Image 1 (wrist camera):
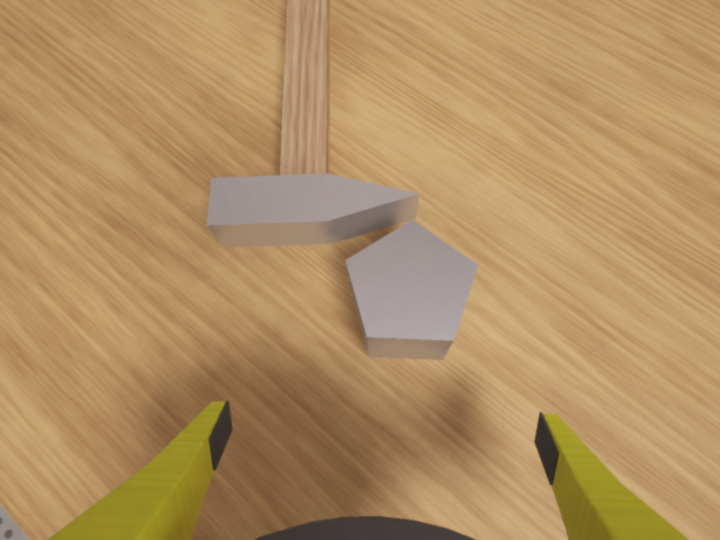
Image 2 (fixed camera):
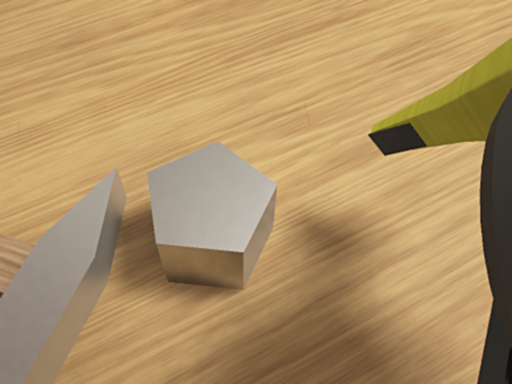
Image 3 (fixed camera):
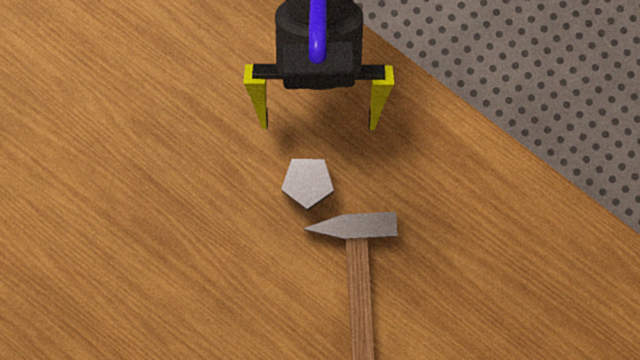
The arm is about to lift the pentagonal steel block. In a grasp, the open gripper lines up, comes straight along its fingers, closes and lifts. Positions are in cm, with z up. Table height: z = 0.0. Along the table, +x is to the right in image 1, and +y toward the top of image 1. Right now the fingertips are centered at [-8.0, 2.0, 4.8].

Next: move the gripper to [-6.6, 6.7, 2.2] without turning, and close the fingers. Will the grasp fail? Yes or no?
No
